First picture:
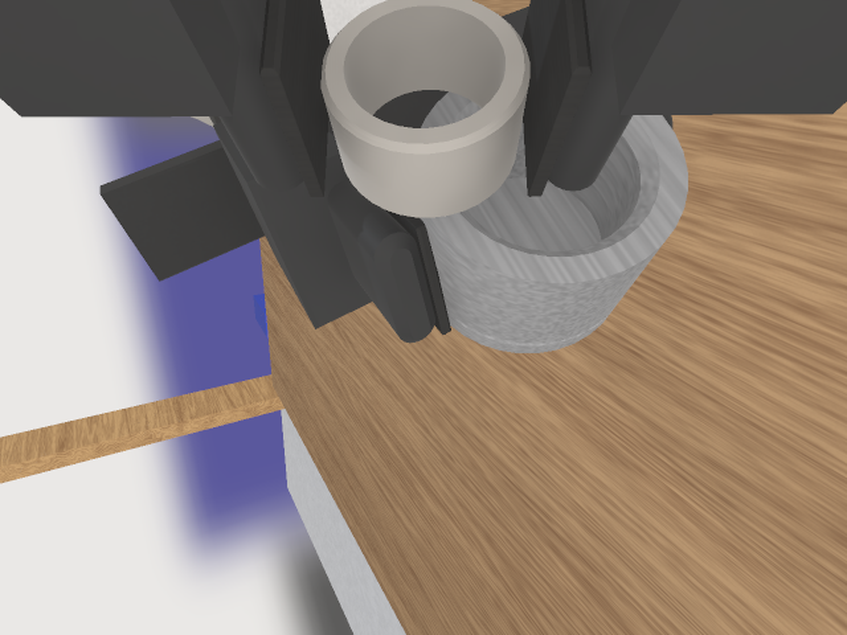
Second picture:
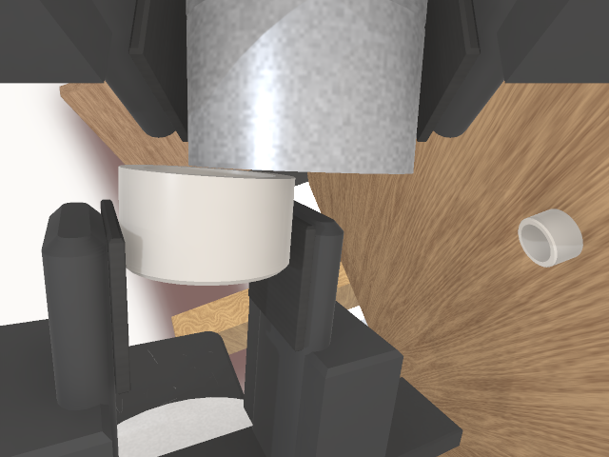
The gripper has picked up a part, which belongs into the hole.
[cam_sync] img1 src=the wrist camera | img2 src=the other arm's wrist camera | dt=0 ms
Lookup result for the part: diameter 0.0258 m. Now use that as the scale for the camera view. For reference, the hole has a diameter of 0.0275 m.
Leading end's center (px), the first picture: (428, 141)
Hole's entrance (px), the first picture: (549, 161)
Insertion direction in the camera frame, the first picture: [0.01, 0.39, 0.92]
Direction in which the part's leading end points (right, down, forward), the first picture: [0.04, 0.37, 0.93]
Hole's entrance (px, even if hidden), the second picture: (301, 168)
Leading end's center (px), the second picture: (211, 171)
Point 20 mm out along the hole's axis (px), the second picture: (297, 274)
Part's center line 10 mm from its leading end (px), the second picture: (209, 235)
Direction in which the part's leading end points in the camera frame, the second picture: [0.08, -0.98, -0.18]
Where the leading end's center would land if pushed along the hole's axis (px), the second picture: (211, 166)
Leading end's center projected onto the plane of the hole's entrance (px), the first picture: (428, 145)
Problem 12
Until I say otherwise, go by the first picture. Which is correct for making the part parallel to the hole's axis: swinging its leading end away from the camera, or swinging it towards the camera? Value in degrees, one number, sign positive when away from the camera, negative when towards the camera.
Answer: -2
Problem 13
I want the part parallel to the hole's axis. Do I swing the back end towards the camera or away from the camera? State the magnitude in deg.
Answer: Away, 2 degrees
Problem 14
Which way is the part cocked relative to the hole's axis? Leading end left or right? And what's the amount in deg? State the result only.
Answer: Right, 2 degrees
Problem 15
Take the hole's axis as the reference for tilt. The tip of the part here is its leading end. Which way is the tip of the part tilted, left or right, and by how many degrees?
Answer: Right, 2 degrees
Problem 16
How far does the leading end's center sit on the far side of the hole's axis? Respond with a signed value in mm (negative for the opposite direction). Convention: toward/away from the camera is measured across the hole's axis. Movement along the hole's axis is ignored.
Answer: 0.3
